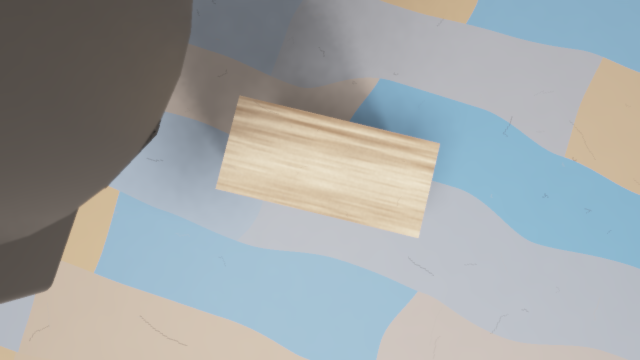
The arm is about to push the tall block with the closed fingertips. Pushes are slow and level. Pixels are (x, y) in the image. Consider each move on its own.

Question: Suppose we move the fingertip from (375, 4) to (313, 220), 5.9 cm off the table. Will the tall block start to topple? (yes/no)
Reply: yes

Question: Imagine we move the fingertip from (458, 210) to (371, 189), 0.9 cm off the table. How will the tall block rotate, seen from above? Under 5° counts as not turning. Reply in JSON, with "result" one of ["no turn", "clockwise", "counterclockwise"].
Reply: {"result": "no turn"}

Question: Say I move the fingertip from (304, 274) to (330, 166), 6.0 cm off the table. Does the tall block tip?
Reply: Yes
